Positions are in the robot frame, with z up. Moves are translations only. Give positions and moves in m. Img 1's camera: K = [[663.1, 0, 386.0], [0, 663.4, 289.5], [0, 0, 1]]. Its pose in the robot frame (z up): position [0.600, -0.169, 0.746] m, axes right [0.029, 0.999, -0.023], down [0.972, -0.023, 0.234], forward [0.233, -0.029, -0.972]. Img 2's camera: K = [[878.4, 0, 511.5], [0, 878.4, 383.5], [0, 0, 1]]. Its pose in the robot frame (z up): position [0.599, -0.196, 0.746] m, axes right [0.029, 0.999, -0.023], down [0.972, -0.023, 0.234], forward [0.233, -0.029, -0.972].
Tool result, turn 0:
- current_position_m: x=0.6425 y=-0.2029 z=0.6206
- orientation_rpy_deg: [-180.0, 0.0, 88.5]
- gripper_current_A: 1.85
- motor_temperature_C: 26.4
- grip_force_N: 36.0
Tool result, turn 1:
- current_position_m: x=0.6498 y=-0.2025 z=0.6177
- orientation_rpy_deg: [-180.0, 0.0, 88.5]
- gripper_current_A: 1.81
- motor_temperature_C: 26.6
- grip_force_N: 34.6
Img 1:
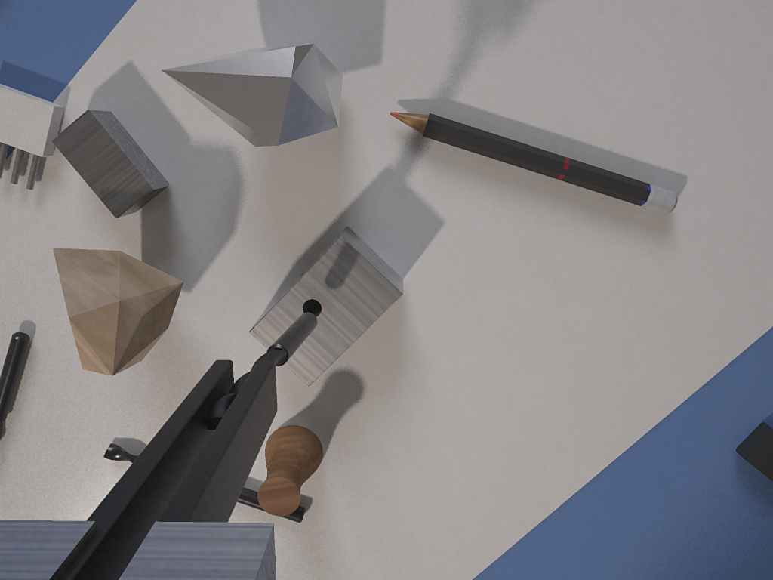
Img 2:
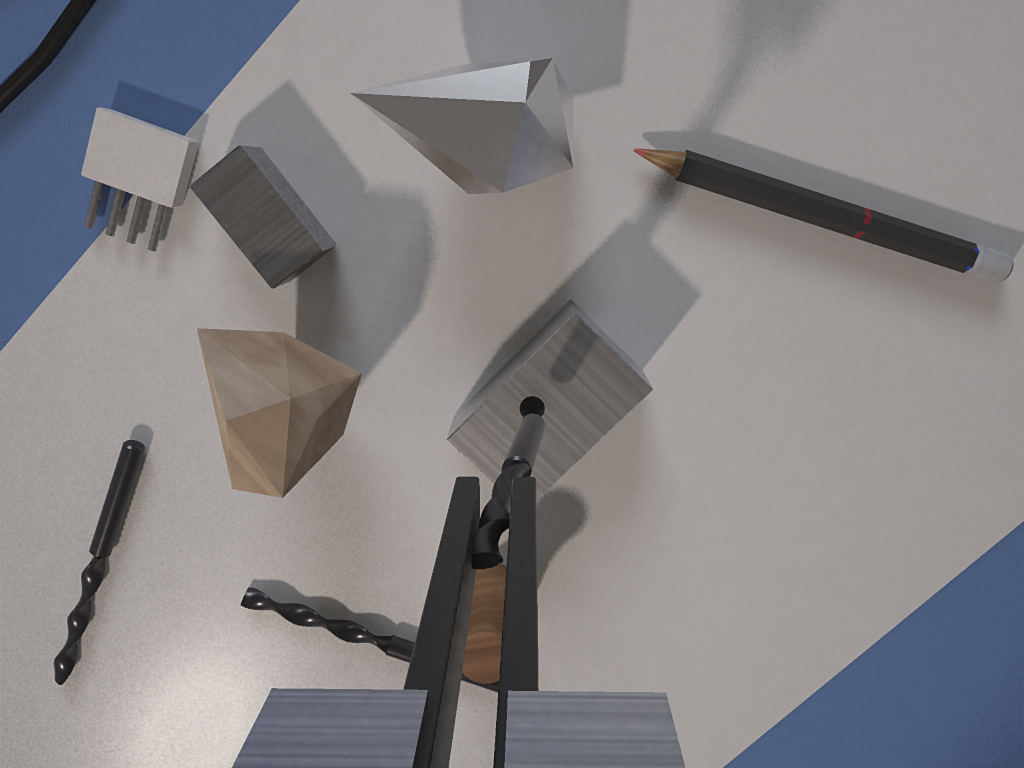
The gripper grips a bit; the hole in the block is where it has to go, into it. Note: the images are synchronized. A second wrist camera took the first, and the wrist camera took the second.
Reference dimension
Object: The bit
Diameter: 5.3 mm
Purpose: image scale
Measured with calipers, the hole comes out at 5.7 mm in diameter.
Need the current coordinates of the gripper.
x=0.6498 y=-0.2025 z=0.6177

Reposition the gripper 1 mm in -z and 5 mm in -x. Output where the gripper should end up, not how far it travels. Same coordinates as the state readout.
x=0.6448 y=-0.2025 z=0.6167

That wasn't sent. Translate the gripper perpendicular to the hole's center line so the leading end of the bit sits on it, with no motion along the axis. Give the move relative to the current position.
x=-0.0010 y=-0.0002 z=0.0000
